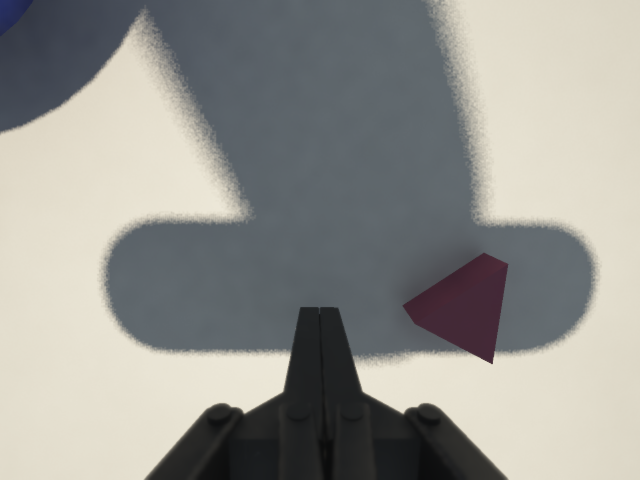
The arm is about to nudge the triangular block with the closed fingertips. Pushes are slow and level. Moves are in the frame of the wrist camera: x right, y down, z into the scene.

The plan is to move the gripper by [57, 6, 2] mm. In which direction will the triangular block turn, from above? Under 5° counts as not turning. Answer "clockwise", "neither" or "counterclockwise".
counterclockwise

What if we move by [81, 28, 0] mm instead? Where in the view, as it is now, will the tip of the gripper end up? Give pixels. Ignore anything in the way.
[537, 406]

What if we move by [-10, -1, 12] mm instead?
[294, 321]

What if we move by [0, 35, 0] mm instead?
[318, 427]

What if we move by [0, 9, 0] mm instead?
[318, 355]

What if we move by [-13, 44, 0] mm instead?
[283, 449]

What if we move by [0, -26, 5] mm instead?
[318, 260]
